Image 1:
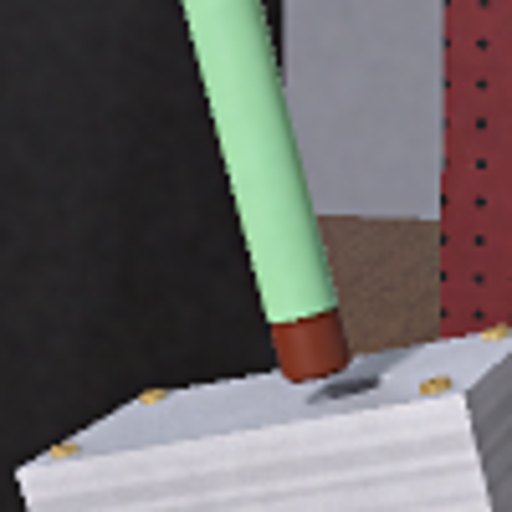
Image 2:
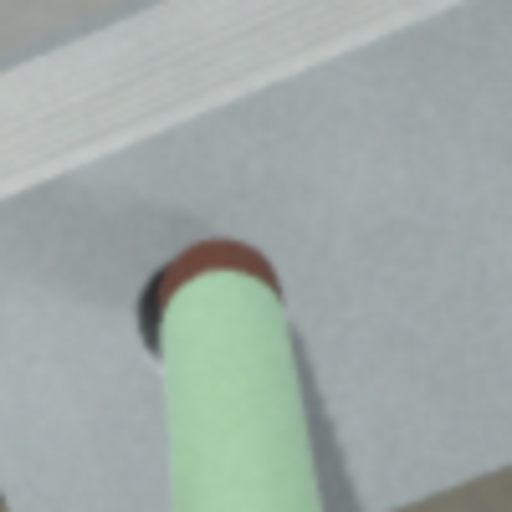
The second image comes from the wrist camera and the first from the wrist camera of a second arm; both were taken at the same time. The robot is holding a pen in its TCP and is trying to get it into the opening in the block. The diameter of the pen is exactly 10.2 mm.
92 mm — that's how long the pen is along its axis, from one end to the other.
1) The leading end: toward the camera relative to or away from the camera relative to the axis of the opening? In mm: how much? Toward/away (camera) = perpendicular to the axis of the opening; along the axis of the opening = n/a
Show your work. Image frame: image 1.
Image 1: leading end at (319, 374), opening at (347, 387)
Image 2: leading end at (219, 291), opening at (209, 321)
Let g be the gap along the axis, d the offset away from image 1's camera, and s the offset to the right in image 1
s ≈ -3.5 mm
In image 1 it looks 2.8 mm out along the axis: 0.98 g + 0.18 d = 2.8
In image 2 it looks 1.2 mm across the axis (right is positive): 0.66 d - 0.75 s = 1.2
Solving: g = 3.3 mm, d = -2.2 mm
Answer: toward, 2.2 mm

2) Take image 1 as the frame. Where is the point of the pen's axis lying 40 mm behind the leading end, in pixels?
(246, 93)

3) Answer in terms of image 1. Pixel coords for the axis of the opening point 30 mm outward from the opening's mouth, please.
(294, 182)

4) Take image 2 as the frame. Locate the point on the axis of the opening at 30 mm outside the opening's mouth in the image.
(224, 464)

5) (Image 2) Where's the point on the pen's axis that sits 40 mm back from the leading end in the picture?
(244, 491)

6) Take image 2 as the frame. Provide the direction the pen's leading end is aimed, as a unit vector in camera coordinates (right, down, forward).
[0.00, -0.39, 0.92]

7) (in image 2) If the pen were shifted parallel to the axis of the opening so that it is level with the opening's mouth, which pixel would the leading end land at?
(217, 277)

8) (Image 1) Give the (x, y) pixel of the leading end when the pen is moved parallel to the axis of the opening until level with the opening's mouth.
(325, 396)
